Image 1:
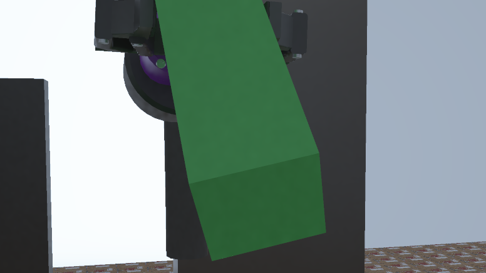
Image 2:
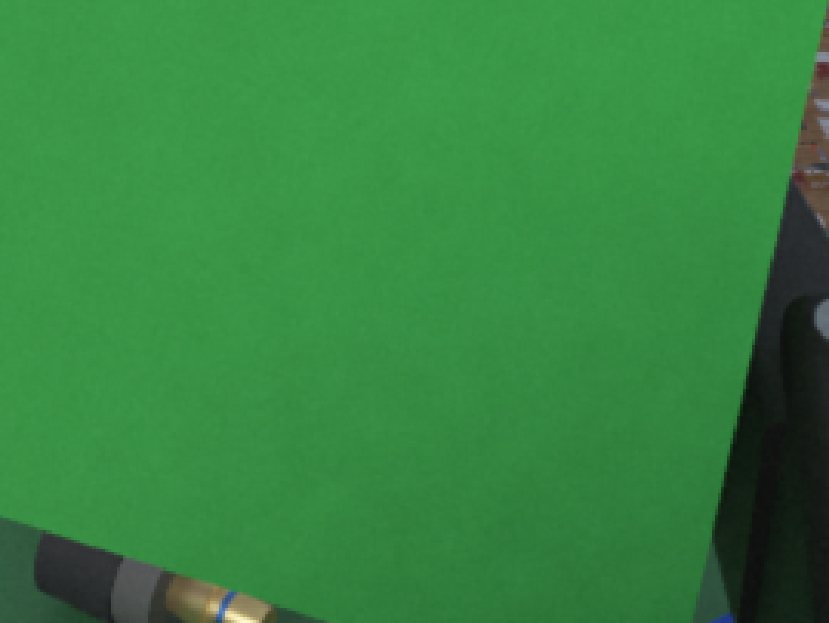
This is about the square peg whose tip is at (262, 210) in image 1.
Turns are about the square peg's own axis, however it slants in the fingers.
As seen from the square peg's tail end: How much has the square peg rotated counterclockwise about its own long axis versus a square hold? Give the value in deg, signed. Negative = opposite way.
-17
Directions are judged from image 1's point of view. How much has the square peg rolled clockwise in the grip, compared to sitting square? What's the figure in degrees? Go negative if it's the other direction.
-17
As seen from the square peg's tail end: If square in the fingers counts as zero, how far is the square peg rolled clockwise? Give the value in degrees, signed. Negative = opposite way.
17
